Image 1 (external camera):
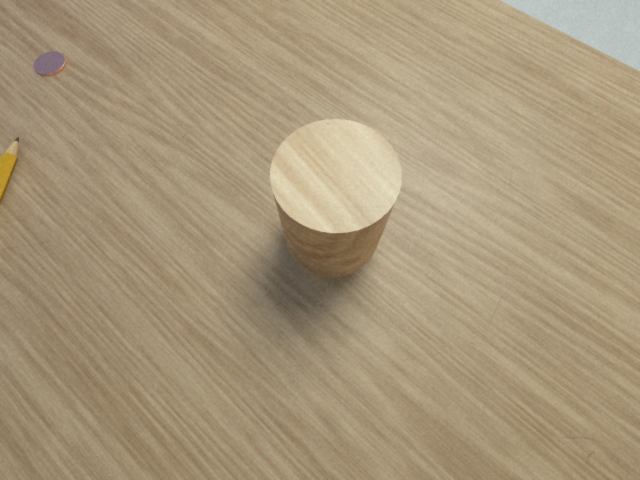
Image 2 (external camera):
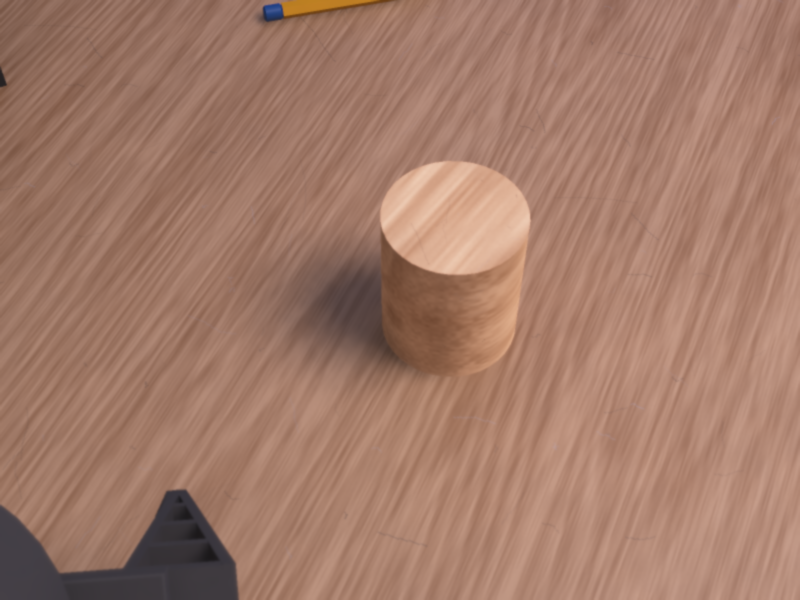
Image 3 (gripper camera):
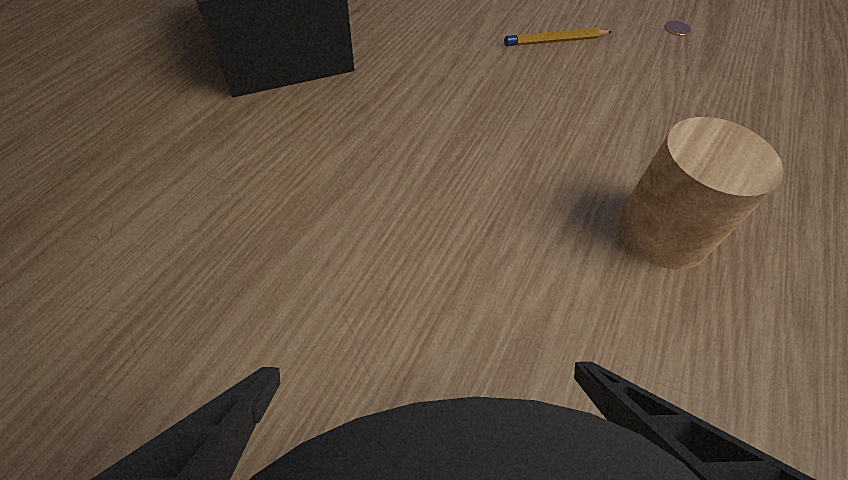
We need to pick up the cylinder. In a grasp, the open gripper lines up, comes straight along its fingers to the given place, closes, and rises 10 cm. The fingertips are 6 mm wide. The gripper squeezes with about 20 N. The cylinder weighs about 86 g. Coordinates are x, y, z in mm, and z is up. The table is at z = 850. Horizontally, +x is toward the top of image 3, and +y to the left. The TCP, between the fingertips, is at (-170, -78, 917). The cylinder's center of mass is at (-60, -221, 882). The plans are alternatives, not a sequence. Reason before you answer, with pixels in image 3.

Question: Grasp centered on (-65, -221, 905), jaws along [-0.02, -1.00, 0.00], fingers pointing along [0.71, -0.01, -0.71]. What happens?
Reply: Open fingertips: (619, 170) and (815, 177)
Their height above the table: 55 mm
Way in: clear.
The fingers overlap it by 16 mm from their tips.
Width at the pads: 52 mm
Once gripped, the pads press on it about 10° from head-on.
Weight: about 86 g
Center of mass: (690, 196)
The pads can hold that.
Answer: It's held firmly, and lifts cleanly.

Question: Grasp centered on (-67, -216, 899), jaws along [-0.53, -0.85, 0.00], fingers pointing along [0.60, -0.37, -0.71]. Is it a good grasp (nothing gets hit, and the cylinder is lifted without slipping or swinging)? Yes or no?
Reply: Open fingertips: (607, 147) and (806, 229)
Their height above the table: 49 mm
Way in: clear.
The fingers overlap it by 23 mm from their tips.
Width at the pads: 50 mm
Once gripped, the pads press on it about 15° from head-on.
Weight: about 86 g
Center of mass: (690, 196)
The pads can hold that.
Answer: Yes

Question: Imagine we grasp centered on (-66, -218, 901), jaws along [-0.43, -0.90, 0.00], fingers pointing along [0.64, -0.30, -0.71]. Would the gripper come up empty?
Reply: Open fingertips: (610, 147) and (815, 214)
Their height above the table: 51 mm
Way in: clear.
The fingers overlap it by 21 mm from their tips.
Width at the pads: 52 mm
Once gripped, the pads press on it about 10° from head-on.
Weight: about 86 g
Center of mass: (690, 196)
The pads can hold that.
Answer: No.
